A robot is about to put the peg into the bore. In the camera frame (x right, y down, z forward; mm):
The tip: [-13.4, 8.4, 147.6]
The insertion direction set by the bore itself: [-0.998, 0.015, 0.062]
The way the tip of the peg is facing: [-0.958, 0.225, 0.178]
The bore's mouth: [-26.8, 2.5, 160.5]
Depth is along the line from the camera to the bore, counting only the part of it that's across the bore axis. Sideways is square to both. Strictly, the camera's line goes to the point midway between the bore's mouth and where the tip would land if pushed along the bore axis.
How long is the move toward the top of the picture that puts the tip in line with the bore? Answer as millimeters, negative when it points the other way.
7
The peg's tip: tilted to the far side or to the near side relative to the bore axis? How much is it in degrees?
Far side, 7.4 deg
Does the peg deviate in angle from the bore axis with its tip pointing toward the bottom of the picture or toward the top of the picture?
Down
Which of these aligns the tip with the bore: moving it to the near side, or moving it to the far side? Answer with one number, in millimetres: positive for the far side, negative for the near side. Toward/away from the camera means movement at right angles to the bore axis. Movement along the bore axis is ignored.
12
